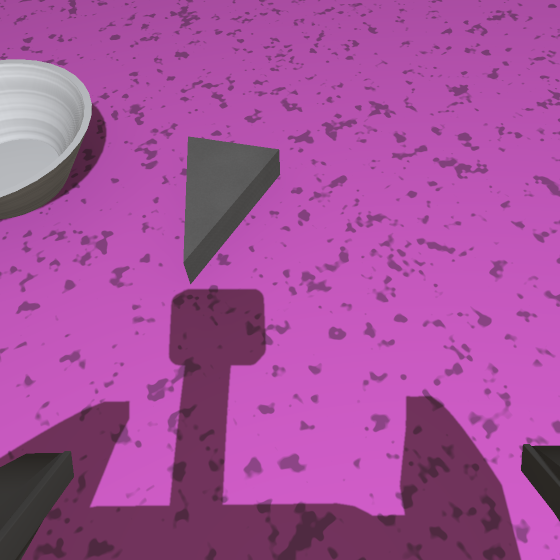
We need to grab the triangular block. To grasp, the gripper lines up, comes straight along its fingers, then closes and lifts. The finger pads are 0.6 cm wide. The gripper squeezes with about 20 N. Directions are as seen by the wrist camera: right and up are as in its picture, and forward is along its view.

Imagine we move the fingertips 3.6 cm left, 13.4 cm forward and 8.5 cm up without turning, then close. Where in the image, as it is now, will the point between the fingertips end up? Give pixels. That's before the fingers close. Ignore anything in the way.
[212, 186]

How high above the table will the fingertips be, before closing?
1.1 cm

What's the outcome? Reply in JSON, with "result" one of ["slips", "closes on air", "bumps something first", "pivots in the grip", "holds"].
{"result": "holds"}
